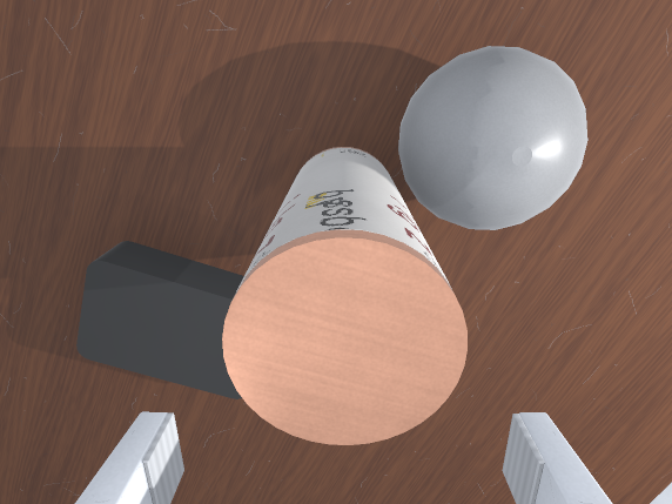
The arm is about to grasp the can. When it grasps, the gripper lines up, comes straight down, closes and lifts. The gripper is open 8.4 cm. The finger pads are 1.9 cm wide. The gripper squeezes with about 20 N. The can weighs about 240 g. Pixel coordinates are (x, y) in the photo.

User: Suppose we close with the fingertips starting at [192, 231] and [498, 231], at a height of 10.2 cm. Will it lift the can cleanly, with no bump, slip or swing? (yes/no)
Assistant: yes
